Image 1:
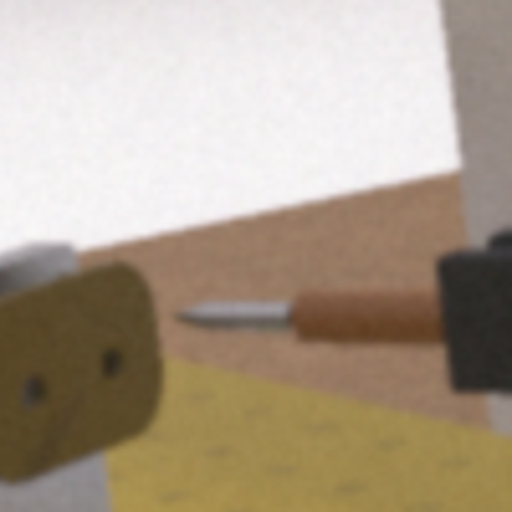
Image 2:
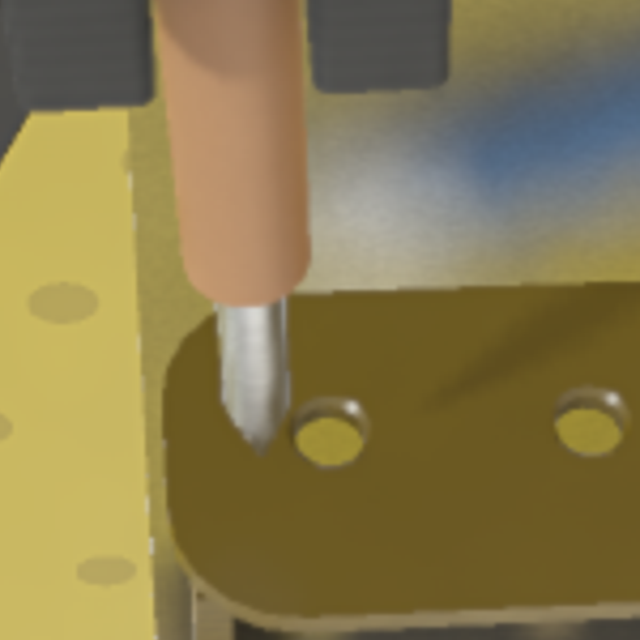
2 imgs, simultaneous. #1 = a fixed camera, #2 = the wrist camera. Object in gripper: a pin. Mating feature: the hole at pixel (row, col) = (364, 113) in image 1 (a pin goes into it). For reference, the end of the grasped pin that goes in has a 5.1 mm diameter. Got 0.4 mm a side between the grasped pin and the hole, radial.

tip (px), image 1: x=172, y=316
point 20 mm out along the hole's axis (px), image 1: x=206, y=367
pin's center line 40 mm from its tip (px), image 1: x=373, y=317
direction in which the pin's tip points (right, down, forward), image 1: [-0.73, 0.04, 0.69]
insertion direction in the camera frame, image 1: [-0.69, 0.03, 0.73]
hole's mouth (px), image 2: x=330, y=431
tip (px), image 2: x=261, y=451
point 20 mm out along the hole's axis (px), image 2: x=340, y=295
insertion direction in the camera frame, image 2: [-0.07, 0.46, 0.89]
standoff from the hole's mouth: 9 mm
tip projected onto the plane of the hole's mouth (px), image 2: x=259, y=510
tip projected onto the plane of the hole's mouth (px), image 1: x=129, y=315

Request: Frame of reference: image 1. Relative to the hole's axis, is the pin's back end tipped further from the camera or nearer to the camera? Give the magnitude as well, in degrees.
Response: further, 3°

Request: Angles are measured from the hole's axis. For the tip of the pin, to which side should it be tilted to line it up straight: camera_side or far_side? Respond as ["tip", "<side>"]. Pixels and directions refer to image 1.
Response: ["tip", "far_side"]

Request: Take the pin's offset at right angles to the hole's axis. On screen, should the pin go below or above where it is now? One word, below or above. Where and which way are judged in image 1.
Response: below

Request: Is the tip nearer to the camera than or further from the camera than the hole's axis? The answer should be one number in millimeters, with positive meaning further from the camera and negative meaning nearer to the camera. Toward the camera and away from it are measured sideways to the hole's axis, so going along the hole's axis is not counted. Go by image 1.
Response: 4

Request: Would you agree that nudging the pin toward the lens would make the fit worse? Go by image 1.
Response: No

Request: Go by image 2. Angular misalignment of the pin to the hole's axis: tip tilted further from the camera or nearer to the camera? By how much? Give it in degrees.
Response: 0°
